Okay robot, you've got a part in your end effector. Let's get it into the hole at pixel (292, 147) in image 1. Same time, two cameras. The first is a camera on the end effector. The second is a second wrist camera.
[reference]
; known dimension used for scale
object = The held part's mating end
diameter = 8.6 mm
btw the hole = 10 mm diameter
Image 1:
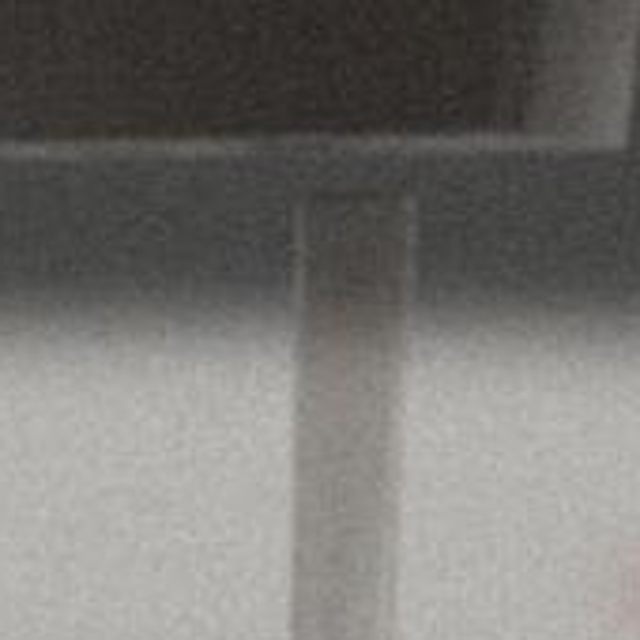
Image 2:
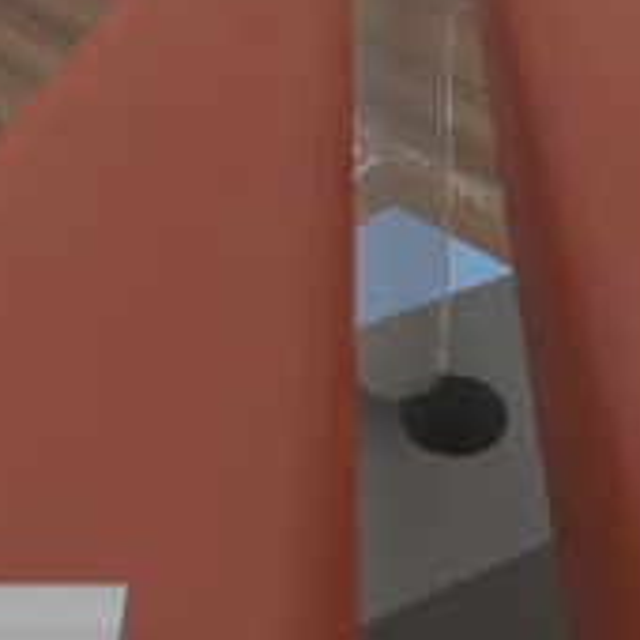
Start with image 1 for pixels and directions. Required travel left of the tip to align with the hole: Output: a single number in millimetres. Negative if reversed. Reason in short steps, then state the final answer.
Tip at [356, 197], hole at [292, 147]
Gap along the axis ≈ 3.1 mm
Pushed straight in, it lands at [358, 148]
Its miss has a component of 65.7 px right
Scale that way ≈ 14.01 px/mm
Offset = 65.7 / 14.01 = 4.7 mm
Final answer: 4.7
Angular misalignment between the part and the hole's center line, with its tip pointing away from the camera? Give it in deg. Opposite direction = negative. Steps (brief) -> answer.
If it were straight, the part would be seen about 90° from end-on
It's seen about 86° from end-on
Its rear end leans 90 - 86 = 4° toward the camera, so its tip points away from the camera
Final answer: 4
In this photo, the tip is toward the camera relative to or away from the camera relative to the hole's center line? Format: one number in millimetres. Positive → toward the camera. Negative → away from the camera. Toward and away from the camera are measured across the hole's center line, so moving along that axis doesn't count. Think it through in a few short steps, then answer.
Image 1: tip at [356, 197], hole at [292, 147]
Image 2: tip at [397, 364], hole at [452, 414]
Let g be the gap along the axis, d the offset away from image 1's camera, and s the offset to the right in image 1
s ≈ 4.7 mm
In image 1 it looks 3.2 mm out along the axis: 1.0 g + 0.03 d = 3.2
In image 2 it looks 3.7 mm out along the axis: 0.76 g + 0.65 d - 0.1 s = 3.7
Solving: g = 3.1 mm, d = 2.8 mm
Final answer: -2.8
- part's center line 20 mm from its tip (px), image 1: [346, 477]
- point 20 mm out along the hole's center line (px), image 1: [286, 439]
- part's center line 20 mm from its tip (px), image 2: [399, 179]
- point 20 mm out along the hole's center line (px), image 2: [456, 216]
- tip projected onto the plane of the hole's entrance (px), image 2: [397, 394]
